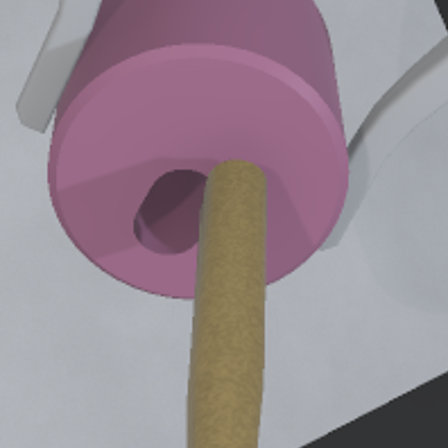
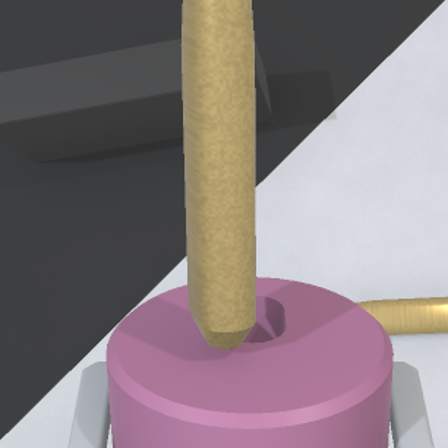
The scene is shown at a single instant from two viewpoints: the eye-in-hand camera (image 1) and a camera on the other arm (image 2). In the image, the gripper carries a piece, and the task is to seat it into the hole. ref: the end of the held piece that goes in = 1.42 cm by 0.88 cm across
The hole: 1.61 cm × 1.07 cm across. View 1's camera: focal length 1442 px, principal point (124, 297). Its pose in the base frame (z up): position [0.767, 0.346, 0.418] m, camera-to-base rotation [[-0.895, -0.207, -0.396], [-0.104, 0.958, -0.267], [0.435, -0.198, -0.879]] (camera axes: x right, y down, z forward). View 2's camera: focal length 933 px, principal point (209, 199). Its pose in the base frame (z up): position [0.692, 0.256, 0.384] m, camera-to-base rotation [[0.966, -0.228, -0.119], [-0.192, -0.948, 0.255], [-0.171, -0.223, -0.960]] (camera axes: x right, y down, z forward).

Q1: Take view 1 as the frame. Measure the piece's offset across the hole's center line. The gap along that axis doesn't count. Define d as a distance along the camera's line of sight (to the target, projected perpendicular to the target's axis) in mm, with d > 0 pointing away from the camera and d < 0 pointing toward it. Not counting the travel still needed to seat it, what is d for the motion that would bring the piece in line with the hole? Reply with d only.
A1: 6.7
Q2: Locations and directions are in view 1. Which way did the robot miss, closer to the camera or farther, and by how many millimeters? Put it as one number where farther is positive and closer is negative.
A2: -6.7 mm
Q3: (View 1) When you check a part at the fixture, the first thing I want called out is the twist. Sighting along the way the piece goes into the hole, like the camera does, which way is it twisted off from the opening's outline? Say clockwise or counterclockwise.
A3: counterclockwise
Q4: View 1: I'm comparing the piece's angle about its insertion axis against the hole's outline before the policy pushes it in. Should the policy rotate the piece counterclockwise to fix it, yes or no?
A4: No.
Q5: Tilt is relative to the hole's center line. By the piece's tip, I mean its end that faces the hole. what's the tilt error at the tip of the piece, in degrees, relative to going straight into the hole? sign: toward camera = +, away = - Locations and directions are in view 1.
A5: +4°
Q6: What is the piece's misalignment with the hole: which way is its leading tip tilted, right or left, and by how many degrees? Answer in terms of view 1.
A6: Right, 2 degrees
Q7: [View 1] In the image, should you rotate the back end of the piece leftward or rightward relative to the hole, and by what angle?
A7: Rightward, 2°
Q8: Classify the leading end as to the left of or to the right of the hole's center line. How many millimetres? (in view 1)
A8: 8.7 mm right
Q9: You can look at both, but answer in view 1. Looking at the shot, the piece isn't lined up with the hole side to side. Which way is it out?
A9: Right
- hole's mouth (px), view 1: (175, 213)
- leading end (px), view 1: (234, 182)
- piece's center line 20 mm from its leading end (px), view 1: (230, 270)
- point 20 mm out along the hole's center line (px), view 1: (173, 292)
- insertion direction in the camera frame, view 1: [0.05, -0.60, 0.80]
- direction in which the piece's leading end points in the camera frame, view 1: [0.08, -0.66, 0.75]
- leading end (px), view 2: (221, 337)
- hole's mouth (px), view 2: (252, 317)
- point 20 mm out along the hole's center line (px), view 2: (251, 204)
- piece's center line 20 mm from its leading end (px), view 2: (219, 212)
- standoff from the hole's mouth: 2.1 mm
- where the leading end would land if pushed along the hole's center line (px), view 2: (222, 349)
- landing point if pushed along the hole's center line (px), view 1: (234, 175)
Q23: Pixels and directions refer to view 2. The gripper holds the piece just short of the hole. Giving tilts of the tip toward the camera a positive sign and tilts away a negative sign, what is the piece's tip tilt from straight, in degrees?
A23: +5°
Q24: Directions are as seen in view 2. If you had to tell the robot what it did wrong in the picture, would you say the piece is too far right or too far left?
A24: I'd say it's too far left.
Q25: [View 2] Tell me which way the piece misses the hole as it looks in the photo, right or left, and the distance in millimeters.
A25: Left, 4.9 millimeters
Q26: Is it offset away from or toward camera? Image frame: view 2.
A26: Toward
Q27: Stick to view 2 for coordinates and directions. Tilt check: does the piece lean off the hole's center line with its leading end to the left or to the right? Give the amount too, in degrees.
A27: 0°
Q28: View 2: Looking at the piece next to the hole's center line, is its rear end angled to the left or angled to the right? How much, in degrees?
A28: 0°
